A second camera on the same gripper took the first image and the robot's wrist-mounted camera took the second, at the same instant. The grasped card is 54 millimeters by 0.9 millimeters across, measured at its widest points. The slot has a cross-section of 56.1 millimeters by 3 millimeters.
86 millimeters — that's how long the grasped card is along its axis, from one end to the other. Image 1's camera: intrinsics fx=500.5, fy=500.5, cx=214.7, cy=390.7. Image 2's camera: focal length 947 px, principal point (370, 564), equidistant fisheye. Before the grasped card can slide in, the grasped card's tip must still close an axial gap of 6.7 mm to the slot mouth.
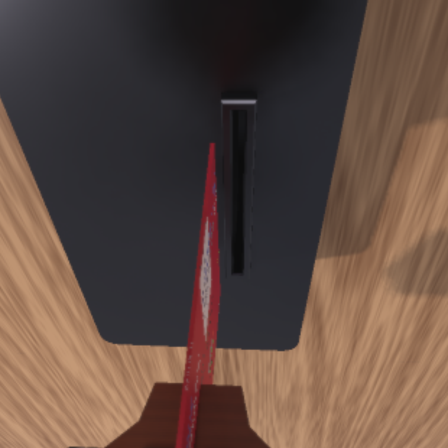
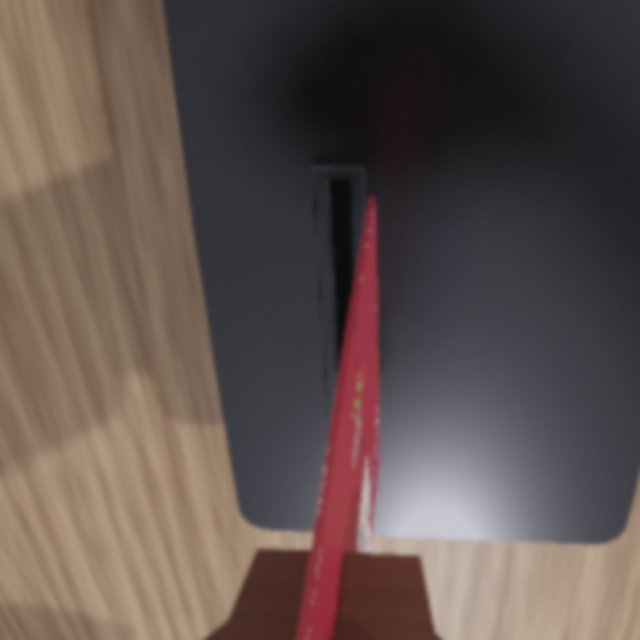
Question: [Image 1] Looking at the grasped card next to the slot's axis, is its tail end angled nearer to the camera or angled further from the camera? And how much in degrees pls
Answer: 0°
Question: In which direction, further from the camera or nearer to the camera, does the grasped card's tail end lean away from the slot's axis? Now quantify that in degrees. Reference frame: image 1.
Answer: 0°
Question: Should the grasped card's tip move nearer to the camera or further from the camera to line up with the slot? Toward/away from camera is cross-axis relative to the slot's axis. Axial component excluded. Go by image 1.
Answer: nearer
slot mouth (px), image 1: (237, 207)
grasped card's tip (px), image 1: (216, 229)
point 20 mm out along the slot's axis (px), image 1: (234, 261)
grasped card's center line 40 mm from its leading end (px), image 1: (205, 349)
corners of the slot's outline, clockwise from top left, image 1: (232, 112), (244, 112), (241, 274), (233, 274)
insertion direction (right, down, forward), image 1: [0.07, -0.88, 0.47]
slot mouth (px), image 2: (344, 327)
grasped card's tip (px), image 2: (374, 341)
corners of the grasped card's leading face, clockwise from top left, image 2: (369, 204), (375, 204), (379, 454), (374, 454)
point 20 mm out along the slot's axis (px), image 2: (332, 400)
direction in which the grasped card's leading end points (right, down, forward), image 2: [0.08, -0.76, 0.65]
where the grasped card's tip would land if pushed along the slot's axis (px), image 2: (377, 318)
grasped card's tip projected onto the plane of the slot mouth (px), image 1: (217, 212)
